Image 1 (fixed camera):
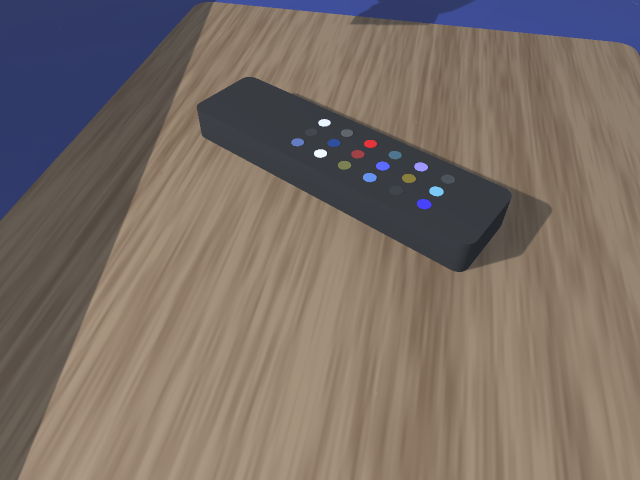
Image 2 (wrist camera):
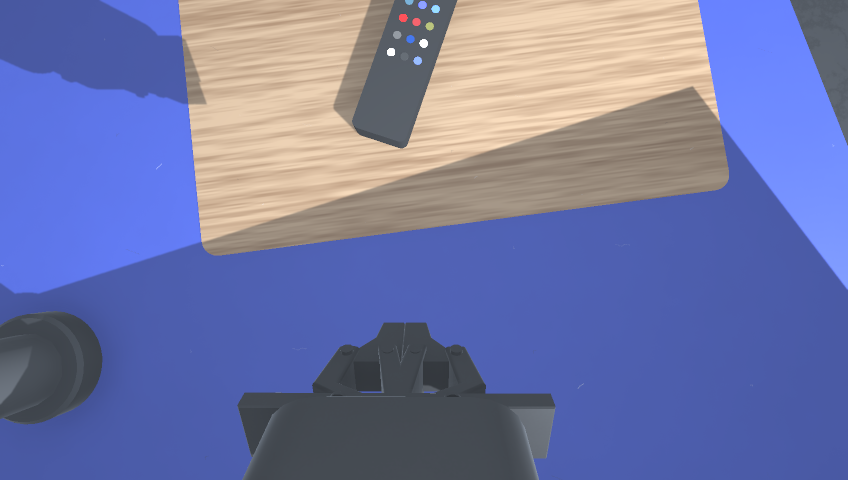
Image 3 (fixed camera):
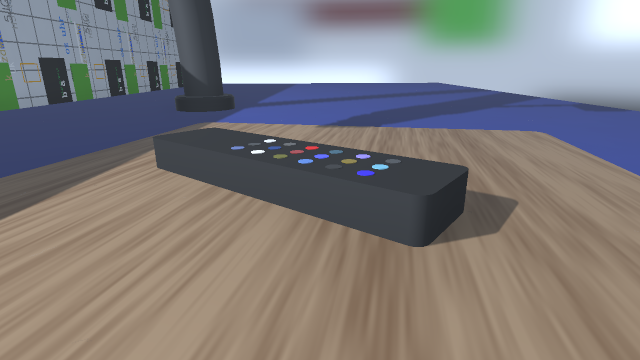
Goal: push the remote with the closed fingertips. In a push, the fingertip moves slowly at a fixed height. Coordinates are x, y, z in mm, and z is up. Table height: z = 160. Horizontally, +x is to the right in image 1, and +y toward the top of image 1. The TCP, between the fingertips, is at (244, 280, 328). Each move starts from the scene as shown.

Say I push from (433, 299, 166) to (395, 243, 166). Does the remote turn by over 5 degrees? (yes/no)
yes

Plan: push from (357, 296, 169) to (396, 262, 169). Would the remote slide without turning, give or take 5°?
Yes.

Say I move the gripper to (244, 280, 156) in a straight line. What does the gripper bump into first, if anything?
The table

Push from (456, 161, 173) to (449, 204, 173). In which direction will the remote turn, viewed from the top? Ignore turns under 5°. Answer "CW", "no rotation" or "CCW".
no rotation

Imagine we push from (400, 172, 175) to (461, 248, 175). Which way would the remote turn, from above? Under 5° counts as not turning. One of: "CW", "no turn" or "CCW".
CW

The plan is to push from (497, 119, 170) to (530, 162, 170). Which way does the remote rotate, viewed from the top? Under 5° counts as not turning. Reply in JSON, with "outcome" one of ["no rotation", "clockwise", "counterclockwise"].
{"outcome": "counterclockwise"}

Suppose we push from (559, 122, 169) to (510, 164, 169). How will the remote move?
It slides along with almost no turn.

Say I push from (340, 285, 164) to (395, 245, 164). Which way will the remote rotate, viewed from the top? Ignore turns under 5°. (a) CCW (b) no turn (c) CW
b

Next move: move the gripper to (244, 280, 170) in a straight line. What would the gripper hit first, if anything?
Nothing
